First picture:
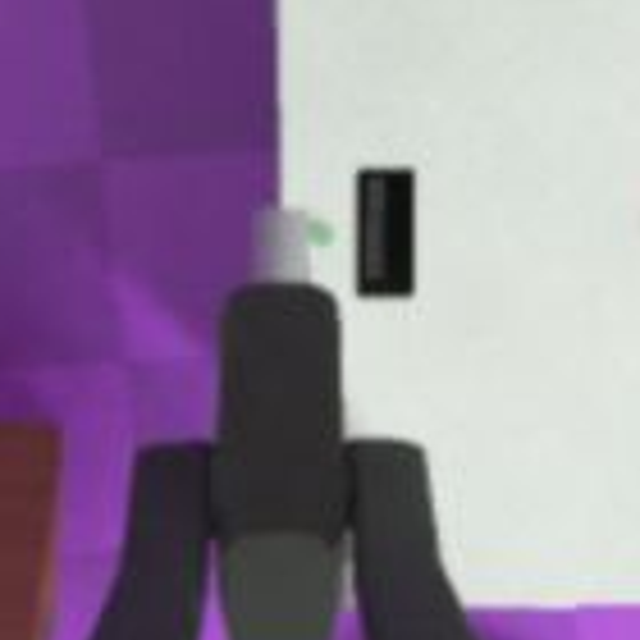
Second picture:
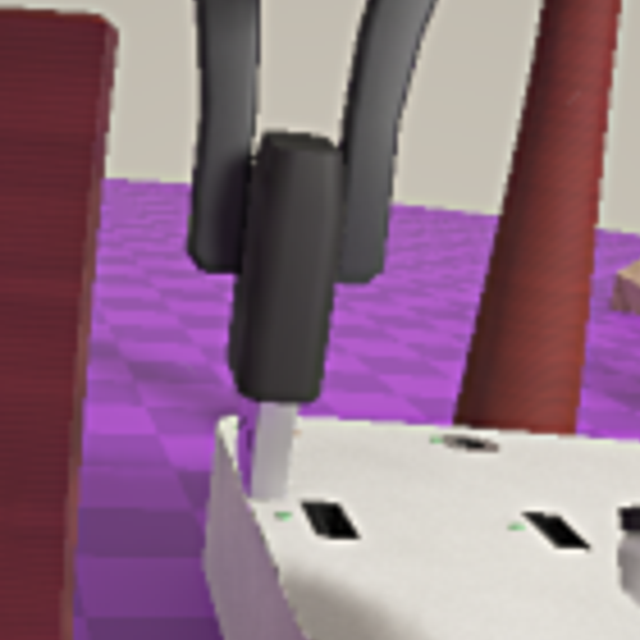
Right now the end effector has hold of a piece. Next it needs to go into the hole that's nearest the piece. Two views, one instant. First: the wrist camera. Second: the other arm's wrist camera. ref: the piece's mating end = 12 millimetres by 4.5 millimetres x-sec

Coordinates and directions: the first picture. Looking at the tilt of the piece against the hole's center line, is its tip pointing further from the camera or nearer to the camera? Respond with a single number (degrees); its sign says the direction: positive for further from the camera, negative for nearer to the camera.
-6

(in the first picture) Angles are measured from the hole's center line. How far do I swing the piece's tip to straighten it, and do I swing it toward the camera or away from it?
6°, away from the camera

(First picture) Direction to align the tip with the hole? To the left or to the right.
right

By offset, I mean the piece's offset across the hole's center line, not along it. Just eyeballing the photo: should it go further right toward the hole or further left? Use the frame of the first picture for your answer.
It should go further right.

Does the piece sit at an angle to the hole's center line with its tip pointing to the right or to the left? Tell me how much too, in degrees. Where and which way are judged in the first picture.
right, 1°

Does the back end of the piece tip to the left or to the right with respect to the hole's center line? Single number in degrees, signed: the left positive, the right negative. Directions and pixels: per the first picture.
1
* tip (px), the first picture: [282, 267]
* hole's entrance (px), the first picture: [385, 234]
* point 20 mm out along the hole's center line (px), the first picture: [398, 358]
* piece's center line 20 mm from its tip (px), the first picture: [281, 423]
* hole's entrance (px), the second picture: [328, 519]
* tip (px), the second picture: [259, 478]
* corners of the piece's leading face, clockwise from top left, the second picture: [234, 456], [271, 457], [287, 502], [246, 500]
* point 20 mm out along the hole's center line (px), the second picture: [350, 352]
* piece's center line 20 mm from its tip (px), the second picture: [280, 310]
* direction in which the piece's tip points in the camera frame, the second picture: [-0.14, 0.88, 0.45]
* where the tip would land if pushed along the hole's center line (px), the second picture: [255, 517]
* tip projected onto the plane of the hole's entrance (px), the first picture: [281, 240]
